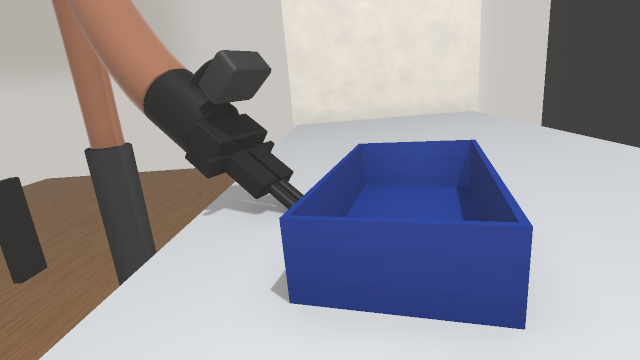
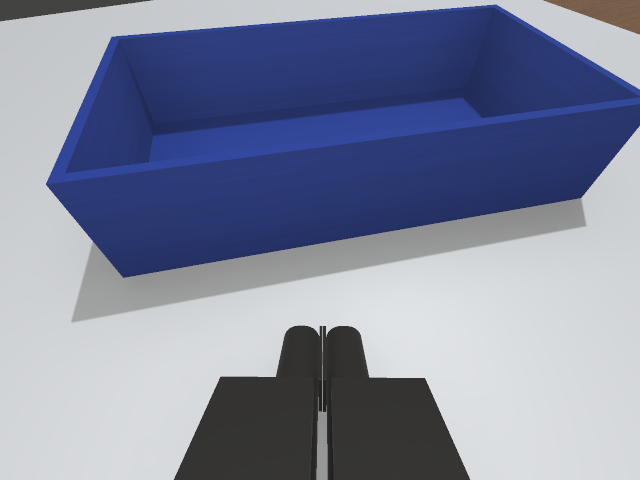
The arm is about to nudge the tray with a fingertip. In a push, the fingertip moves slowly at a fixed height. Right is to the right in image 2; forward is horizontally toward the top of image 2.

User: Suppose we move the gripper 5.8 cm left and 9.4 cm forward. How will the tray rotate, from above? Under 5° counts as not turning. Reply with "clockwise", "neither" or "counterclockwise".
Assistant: clockwise

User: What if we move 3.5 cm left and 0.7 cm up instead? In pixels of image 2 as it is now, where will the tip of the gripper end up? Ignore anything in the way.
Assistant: (210, 330)

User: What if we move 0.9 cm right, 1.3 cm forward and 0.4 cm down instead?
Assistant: (347, 307)
